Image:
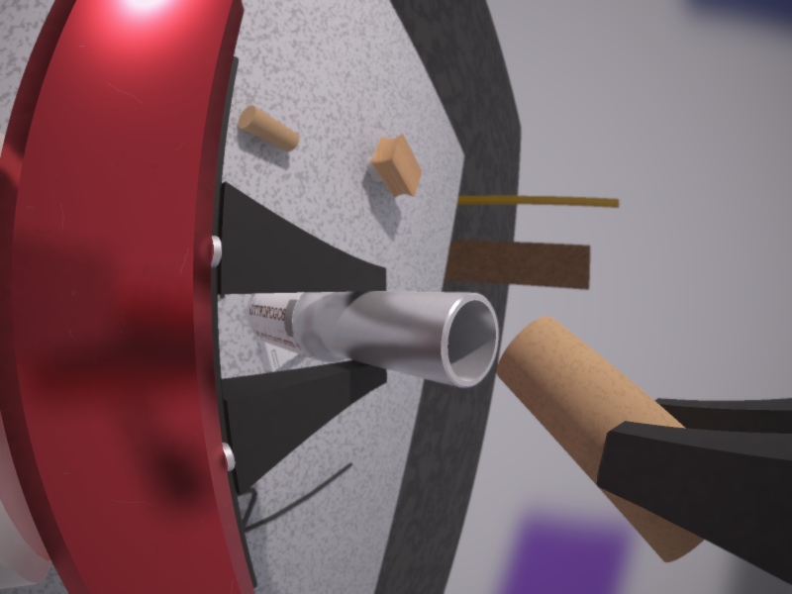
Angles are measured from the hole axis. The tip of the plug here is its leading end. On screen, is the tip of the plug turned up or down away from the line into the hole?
up
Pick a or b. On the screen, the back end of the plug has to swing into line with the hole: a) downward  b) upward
b
